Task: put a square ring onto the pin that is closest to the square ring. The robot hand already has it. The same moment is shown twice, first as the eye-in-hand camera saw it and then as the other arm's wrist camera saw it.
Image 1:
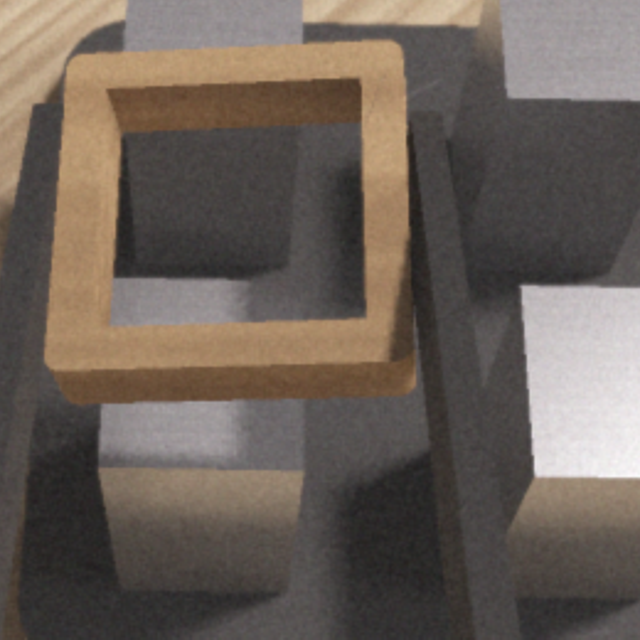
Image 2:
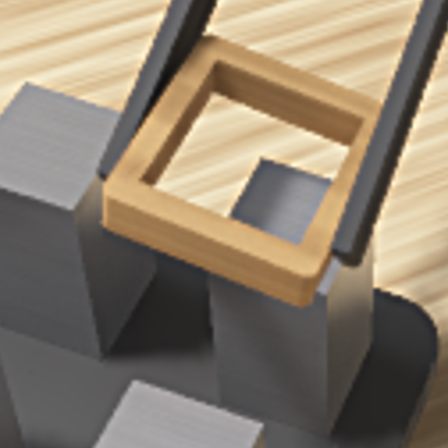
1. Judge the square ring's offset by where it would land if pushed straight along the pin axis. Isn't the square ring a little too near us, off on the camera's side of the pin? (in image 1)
No

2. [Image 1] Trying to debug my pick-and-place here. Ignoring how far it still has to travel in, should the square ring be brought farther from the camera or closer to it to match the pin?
Closer

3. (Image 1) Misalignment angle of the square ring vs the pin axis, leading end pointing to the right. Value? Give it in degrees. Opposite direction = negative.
+7.2

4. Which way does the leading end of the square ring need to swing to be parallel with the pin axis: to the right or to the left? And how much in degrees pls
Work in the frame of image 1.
7.2° left

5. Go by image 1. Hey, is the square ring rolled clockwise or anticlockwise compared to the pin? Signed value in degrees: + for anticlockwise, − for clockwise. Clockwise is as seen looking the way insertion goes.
0.0
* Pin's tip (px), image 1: [203, 371]
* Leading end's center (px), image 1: [240, 239]
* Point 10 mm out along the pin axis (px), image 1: [203, 336]
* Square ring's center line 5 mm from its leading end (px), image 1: [235, 217]
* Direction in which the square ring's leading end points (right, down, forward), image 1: [0.11, 0.52, 0.85]
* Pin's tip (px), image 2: [293, 223]
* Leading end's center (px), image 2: [251, 182]
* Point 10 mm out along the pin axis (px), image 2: [292, 189]
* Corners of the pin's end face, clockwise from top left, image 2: [261, 156], [376, 193], [326, 294], [205, 254]
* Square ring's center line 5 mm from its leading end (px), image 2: [254, 164]
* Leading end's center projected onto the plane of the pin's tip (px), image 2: [255, 249]
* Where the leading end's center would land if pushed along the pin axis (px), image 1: [238, 312]
